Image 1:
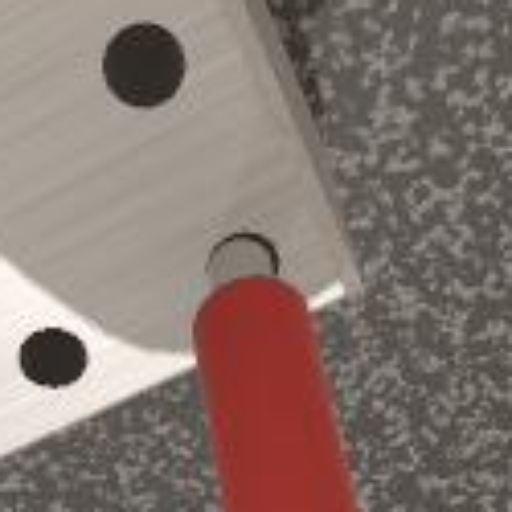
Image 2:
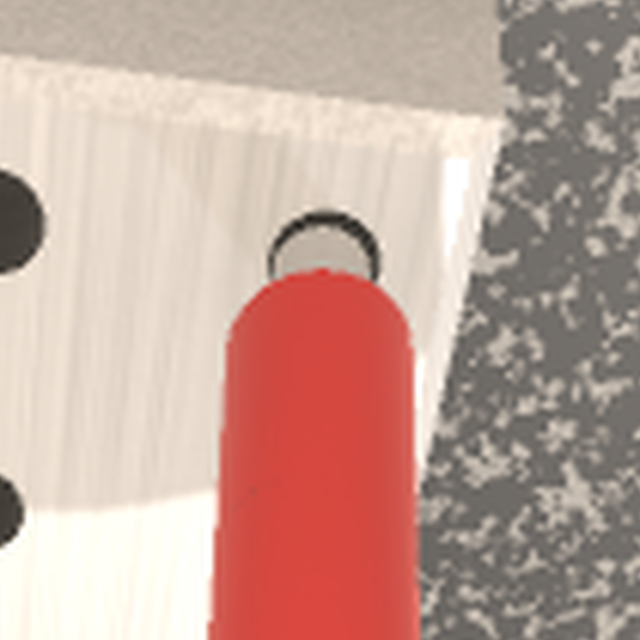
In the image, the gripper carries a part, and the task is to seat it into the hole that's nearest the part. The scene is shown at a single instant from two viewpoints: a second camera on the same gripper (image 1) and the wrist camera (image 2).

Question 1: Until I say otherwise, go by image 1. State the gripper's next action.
It's lined up and straight, so slide it straight in.
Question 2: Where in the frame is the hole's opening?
(243, 266)
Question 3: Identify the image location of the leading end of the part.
(239, 267)
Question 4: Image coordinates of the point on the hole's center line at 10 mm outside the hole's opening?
(256, 329)
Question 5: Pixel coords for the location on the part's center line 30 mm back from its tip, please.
(281, 474)
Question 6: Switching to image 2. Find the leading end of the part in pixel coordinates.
(320, 271)
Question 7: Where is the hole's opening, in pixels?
(324, 264)
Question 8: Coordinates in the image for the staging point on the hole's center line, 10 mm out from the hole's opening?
(322, 351)
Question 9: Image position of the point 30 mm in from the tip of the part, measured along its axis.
(315, 558)
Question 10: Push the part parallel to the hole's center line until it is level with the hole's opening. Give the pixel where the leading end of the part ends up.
(320, 270)
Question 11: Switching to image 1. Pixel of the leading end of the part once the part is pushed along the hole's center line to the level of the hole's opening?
(239, 266)
